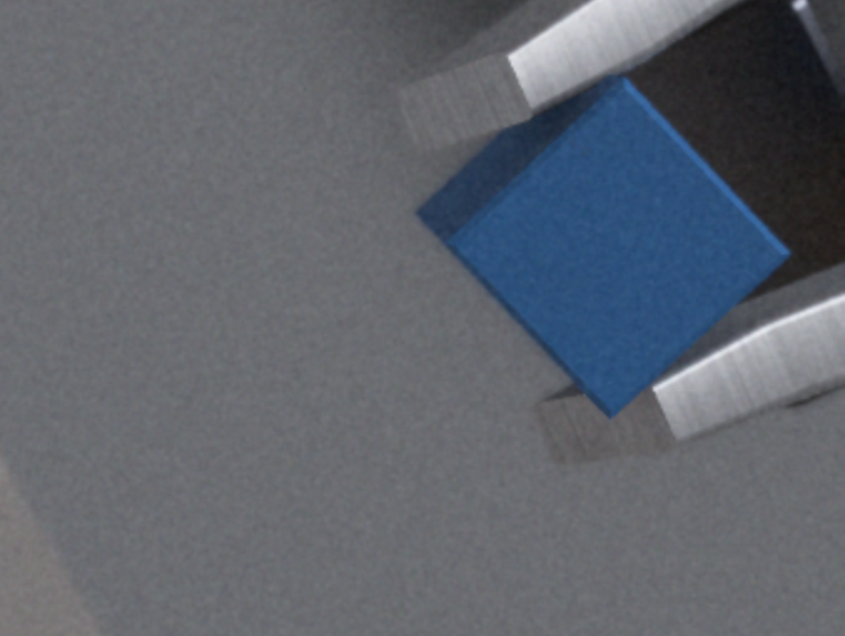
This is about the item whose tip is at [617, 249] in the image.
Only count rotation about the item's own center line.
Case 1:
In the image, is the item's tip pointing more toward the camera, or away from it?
Toward
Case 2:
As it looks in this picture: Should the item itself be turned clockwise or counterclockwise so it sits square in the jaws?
Clockwise
